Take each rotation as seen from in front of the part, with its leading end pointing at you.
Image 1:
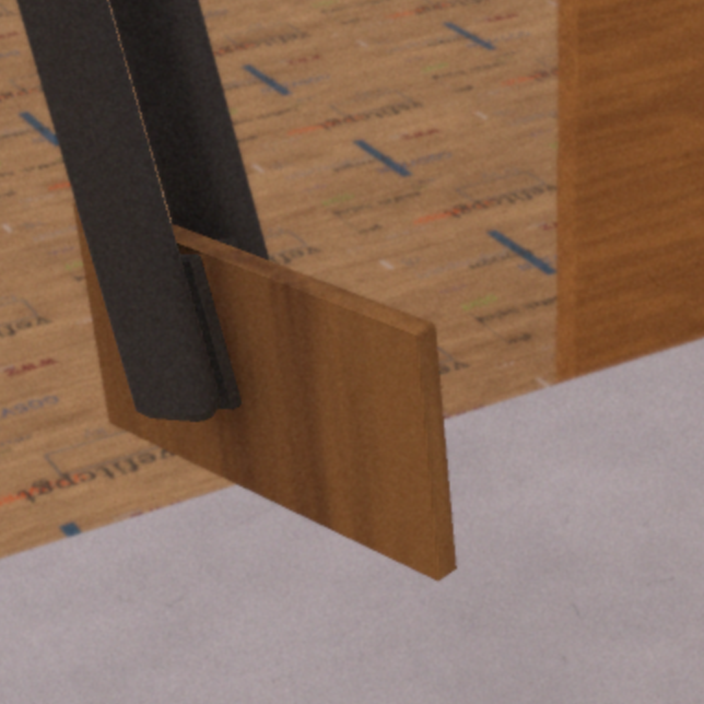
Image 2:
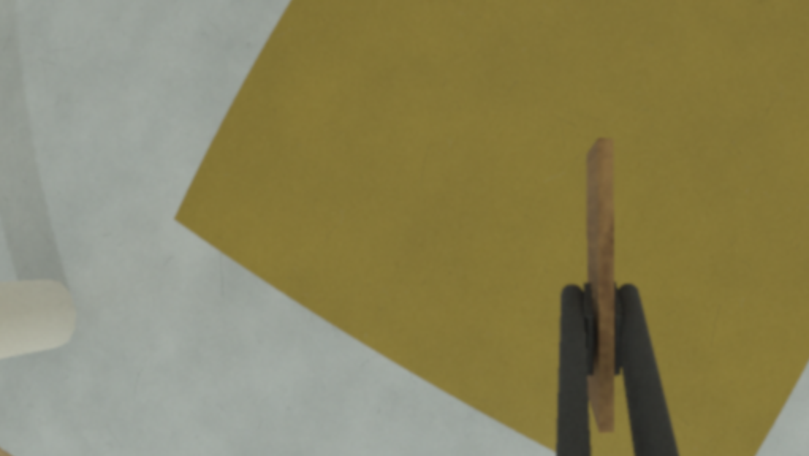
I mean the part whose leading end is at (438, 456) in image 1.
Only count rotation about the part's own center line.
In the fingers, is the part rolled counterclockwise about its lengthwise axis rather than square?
Yes

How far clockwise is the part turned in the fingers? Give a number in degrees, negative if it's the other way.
-3
